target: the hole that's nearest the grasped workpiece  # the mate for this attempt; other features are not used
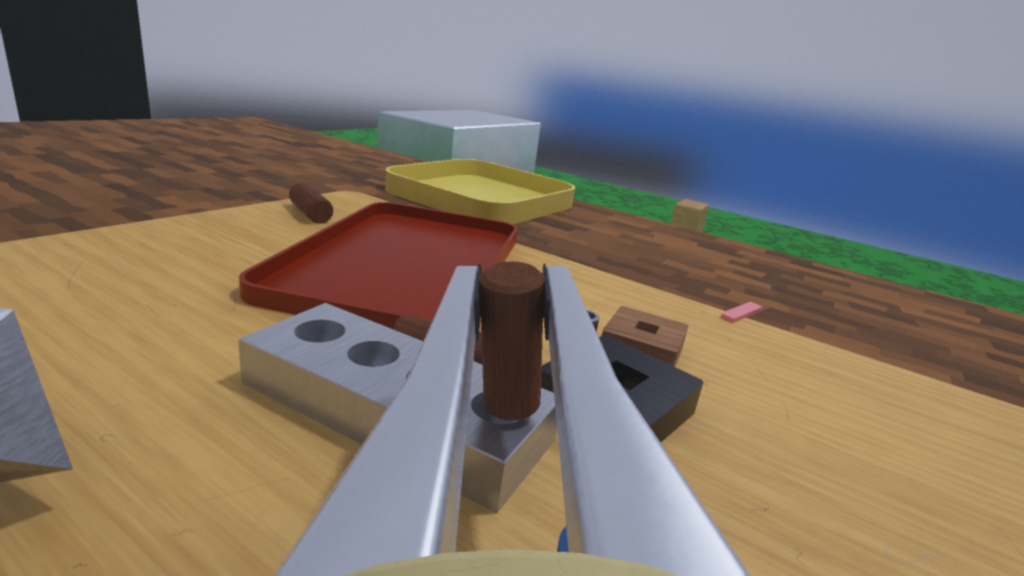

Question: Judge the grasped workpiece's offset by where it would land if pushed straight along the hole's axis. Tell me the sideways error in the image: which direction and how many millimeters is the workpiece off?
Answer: Right, 4.1 mm
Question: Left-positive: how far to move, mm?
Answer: 4.1 mm
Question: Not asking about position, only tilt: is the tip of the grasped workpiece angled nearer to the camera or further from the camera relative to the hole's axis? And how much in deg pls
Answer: 6.9° further
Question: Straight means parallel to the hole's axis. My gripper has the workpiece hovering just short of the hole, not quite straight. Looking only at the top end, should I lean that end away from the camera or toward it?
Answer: Away from the camera.
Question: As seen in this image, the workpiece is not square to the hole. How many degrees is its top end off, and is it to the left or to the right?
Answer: 6.6 degrees, to the left
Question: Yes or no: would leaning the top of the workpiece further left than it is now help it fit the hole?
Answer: no
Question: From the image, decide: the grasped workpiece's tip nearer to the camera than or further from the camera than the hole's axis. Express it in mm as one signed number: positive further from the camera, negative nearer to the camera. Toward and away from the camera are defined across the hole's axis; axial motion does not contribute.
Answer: -2.4
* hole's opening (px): (499, 406)
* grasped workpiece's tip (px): (512, 404)
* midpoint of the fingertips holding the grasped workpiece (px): (511, 282)
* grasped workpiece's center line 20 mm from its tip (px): (512, 356)
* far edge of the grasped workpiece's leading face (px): (513, 389)
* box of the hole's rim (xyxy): [471, 390, 527, 424]
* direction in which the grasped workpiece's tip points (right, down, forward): [0.00, 0.87, 0.48]
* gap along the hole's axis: 3.2 mm
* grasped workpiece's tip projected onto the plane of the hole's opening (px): (510, 412)
